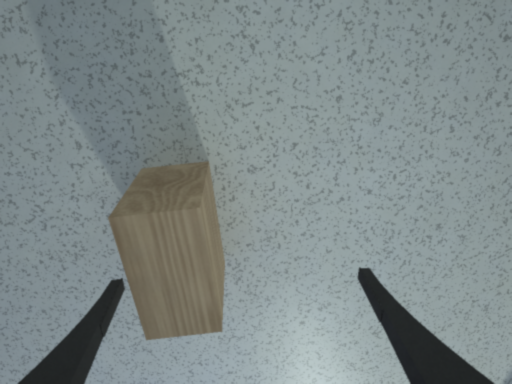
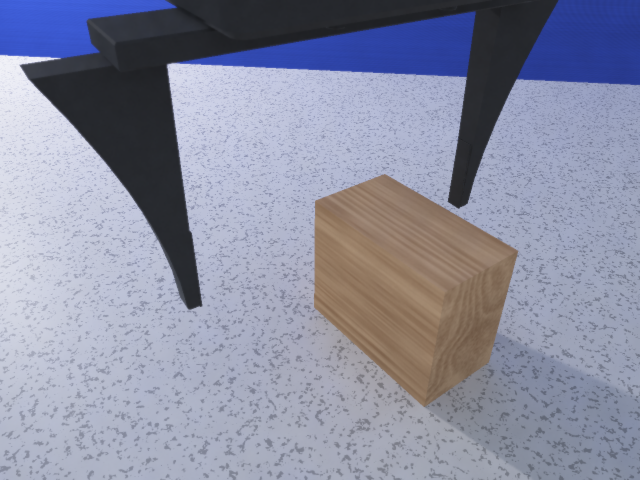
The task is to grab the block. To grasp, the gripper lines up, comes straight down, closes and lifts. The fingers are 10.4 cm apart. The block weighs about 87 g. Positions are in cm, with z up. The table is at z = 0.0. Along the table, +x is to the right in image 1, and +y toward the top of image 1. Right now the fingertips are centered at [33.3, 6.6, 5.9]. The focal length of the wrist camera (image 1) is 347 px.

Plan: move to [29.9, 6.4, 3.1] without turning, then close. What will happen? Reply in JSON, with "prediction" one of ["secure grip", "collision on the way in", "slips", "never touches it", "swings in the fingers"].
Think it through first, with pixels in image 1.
Open fingertips: [72, 254] and [276, 245]
Their height above the table: 3.1 cm
Way in: clear.
The fingers overlap it by 2.5 cm from their tips.
Width at the pads: 3.7 cm
Once gripped, the pads press on it head-on.
Weight: about 87 g
Center of mass: [179, 245], 0.1 cm horizontally from the middle of where it's gripped
The pads can hold that.
Answer: {"prediction": "secure grip"}

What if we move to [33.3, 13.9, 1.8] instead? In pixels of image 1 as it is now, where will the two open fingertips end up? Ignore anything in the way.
[124, 98] and [348, 93]

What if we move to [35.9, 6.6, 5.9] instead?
[184, 281] and [415, 270]

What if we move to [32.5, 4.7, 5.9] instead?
[113, 316] and [337, 304]
